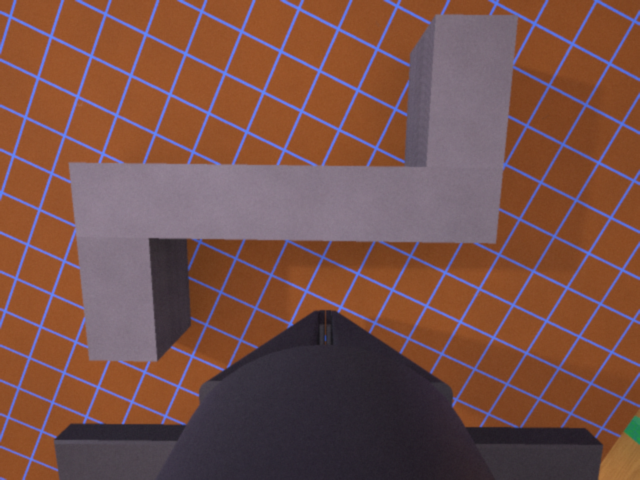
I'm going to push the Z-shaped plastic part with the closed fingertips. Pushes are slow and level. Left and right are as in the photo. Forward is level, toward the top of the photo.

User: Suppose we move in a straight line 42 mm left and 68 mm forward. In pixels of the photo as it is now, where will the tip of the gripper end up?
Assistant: (219, 164)

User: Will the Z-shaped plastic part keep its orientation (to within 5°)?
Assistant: No
